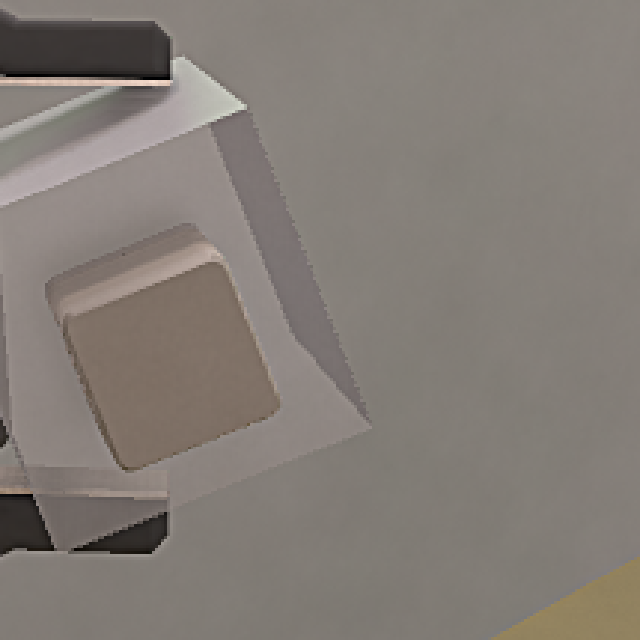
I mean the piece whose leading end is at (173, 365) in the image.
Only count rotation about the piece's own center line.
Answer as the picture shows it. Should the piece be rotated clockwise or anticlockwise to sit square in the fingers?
Clockwise
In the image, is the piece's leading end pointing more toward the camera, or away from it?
Toward
